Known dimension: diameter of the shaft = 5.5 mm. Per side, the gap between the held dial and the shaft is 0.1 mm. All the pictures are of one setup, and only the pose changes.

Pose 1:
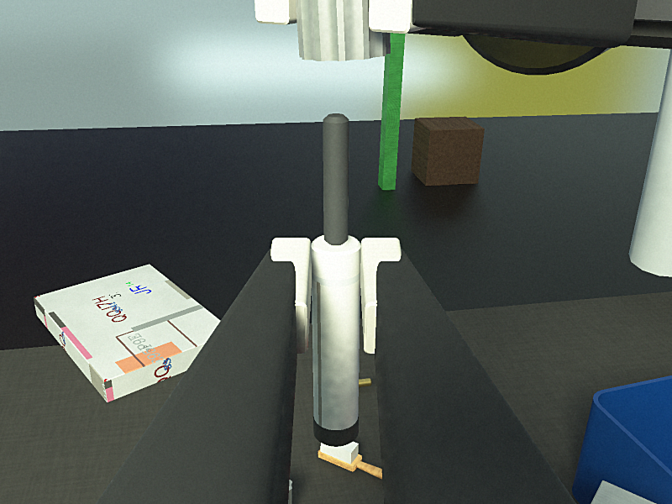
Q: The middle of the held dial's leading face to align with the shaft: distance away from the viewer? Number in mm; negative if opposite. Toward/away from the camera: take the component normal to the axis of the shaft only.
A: -3.2
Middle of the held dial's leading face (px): (344, 55)
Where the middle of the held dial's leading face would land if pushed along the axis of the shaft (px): (344, 111)

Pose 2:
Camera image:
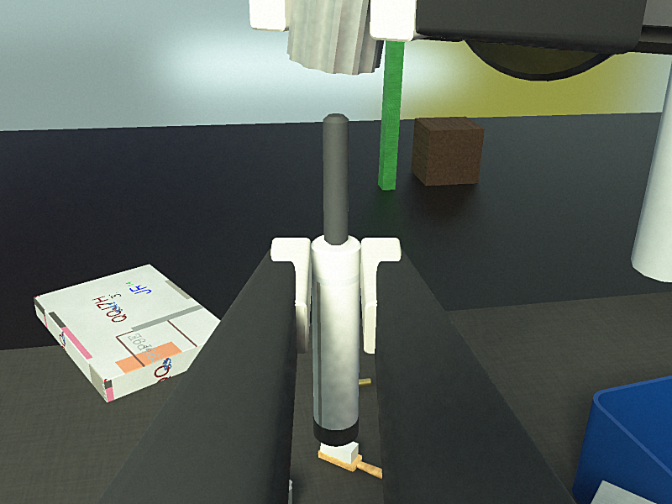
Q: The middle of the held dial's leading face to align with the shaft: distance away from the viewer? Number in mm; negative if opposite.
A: 1.0
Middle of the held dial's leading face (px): (333, 59)
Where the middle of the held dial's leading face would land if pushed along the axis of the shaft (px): (333, 116)

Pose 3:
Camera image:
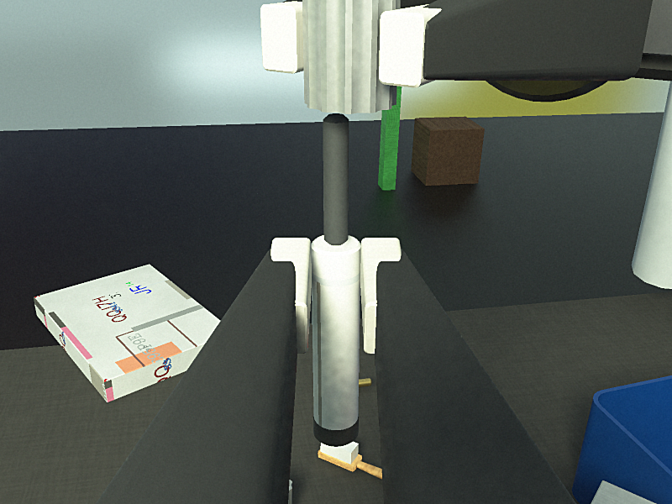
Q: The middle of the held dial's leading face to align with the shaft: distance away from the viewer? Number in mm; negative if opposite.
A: 2.0
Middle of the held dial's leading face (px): (350, 103)
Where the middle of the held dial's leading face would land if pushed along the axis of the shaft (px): (350, 117)

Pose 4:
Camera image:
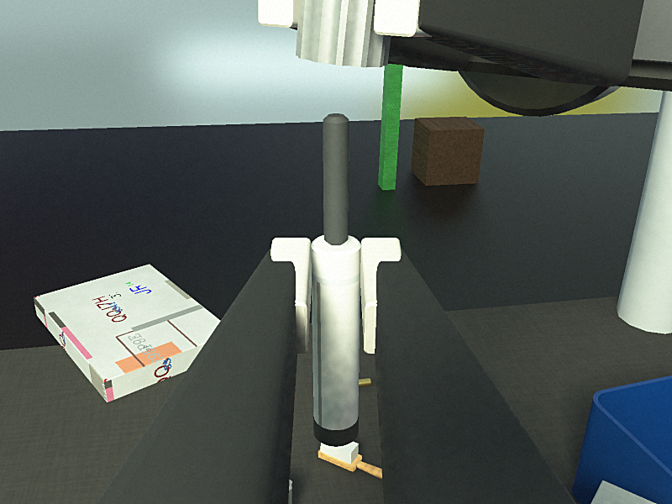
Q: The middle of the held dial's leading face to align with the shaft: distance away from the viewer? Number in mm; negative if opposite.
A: -1.1
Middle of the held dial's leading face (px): (341, 60)
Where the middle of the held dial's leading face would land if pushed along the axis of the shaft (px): (341, 114)

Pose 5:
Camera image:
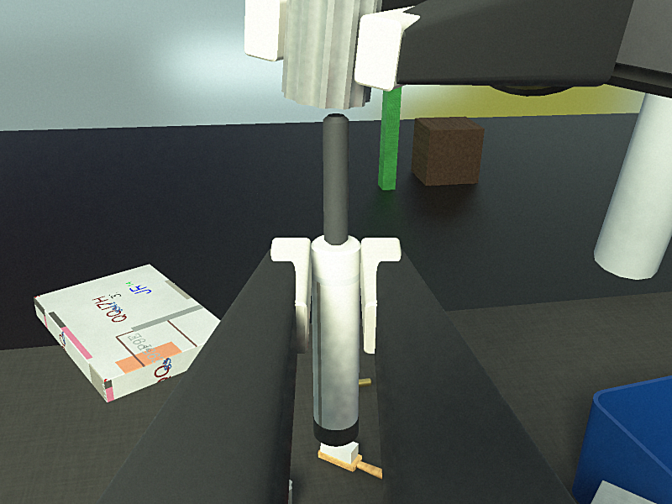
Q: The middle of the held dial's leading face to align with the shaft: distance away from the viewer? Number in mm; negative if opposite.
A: -3.3
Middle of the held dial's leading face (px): (325, 95)
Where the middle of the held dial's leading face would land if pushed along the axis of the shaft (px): (326, 111)

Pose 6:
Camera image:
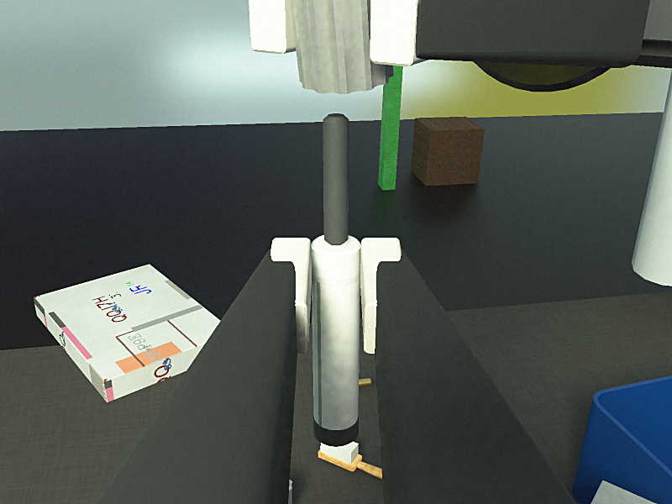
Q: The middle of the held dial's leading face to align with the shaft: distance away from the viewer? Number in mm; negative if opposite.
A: 3.1
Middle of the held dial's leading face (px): (346, 77)
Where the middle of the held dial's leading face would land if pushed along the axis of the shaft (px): (346, 118)
